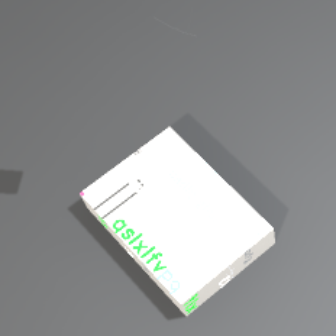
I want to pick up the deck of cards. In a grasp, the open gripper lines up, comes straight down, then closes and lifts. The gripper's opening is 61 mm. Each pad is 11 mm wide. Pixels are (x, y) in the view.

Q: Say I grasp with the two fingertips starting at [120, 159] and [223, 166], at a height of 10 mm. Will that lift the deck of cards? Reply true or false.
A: false
